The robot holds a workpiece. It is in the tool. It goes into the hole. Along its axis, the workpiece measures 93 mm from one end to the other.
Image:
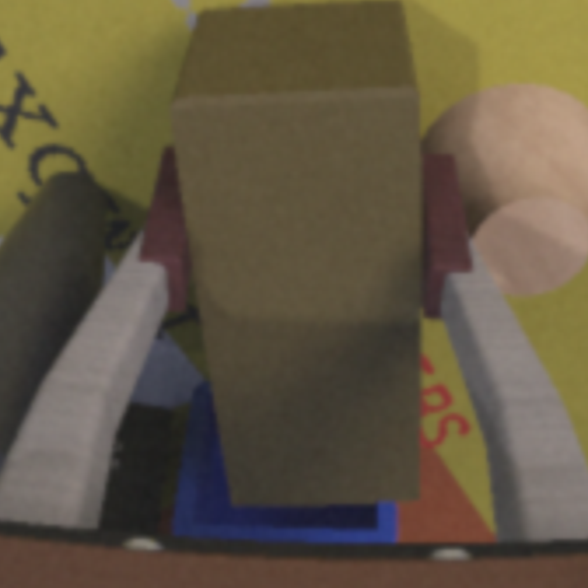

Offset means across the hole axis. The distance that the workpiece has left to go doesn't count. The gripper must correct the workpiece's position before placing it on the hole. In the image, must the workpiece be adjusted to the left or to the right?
To the left
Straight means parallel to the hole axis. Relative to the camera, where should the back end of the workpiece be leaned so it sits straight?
Toward the camera
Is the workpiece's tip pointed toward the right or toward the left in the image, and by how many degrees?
Toward the right, 5°
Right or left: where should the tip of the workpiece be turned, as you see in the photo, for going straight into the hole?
left
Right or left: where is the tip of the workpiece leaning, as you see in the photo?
right
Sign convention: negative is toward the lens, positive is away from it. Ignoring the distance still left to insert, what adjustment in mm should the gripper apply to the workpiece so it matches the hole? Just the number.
-2
